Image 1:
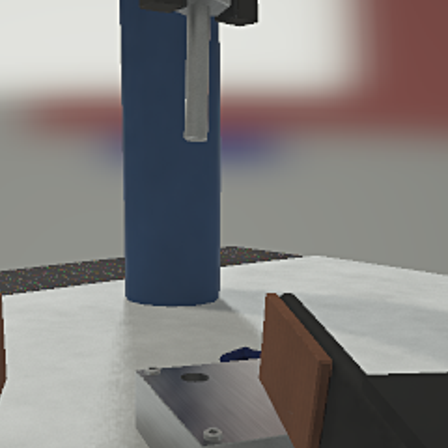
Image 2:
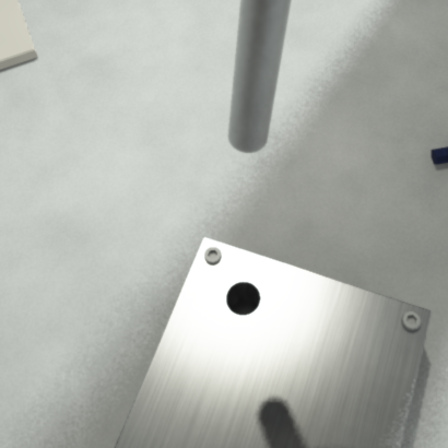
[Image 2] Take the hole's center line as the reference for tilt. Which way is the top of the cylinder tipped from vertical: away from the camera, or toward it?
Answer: away
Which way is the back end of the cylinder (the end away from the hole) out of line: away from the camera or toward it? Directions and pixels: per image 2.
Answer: Away from the camera
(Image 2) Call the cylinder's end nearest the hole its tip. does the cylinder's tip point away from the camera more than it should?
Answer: no
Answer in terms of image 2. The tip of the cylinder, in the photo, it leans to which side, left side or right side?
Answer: left
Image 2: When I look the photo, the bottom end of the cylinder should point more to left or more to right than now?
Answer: right
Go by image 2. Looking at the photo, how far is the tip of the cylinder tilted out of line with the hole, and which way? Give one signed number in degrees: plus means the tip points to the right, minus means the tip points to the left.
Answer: -6°
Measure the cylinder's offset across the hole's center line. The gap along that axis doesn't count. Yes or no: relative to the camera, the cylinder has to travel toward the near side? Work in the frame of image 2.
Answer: Yes
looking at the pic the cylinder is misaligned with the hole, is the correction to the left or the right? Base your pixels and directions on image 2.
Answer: to the left
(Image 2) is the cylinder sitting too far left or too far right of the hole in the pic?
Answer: too far right
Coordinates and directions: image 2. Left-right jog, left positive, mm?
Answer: 4.5 mm
